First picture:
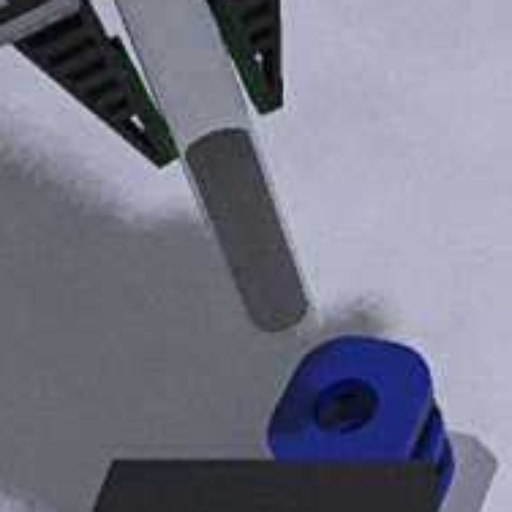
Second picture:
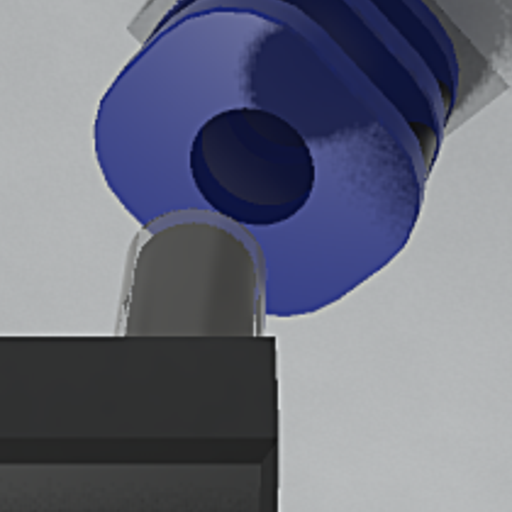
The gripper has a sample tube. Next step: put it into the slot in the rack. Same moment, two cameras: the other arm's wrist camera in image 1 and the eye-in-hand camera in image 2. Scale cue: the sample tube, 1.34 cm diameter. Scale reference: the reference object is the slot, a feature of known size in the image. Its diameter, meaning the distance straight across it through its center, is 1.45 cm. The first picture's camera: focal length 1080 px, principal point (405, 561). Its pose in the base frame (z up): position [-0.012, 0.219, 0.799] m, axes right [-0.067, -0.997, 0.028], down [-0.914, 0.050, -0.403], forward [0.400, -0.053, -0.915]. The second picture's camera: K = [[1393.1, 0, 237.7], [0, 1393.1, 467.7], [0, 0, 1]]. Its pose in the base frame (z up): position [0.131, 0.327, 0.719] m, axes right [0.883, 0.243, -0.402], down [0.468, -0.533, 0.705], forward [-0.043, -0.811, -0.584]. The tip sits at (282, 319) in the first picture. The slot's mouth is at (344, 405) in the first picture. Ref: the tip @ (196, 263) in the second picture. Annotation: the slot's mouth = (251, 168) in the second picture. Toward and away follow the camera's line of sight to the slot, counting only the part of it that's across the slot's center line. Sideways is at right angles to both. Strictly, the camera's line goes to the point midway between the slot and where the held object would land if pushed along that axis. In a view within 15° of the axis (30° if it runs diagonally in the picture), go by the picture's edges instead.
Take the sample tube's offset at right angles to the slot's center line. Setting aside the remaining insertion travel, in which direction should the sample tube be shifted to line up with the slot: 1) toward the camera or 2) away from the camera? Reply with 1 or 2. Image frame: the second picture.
2

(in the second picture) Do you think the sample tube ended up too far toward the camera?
Yes

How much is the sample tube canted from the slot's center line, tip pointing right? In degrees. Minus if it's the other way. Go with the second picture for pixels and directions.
-13
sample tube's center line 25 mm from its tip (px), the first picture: (238, 201)
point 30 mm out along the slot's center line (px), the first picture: (306, 310)
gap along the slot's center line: 29 mm
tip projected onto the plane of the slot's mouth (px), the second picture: (266, 132)
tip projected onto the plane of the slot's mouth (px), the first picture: (322, 409)

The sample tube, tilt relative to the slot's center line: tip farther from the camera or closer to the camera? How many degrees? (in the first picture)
13 degrees closer
